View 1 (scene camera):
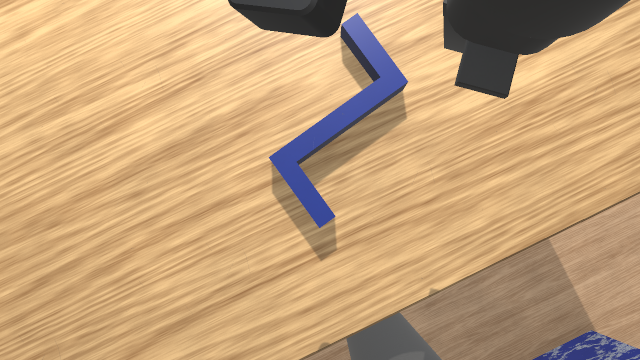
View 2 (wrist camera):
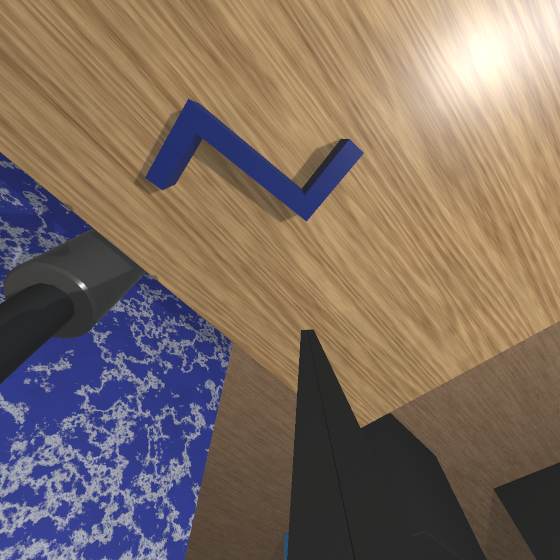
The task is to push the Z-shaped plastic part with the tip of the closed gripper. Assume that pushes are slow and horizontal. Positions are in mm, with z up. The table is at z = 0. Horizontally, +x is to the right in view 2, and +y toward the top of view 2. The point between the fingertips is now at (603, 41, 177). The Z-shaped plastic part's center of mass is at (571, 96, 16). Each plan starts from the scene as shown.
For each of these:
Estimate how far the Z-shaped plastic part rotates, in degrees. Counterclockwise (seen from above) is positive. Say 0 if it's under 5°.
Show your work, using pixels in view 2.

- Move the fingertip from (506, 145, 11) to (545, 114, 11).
Center of mass: (254, 163)
Path: (165, 93) to (221, 138)
Looking along the push, its line passes 2 mm right of the center of mass.
That leaves almost no lever to turn it.
Answer: 0

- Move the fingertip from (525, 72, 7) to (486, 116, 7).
Center of mass: (254, 163)
Path: (203, 191) to (148, 135)
Looking along the push, its line passes 51 mm left of the center of mass.
Pushing on the left turns it clockwise.
Answer: -18
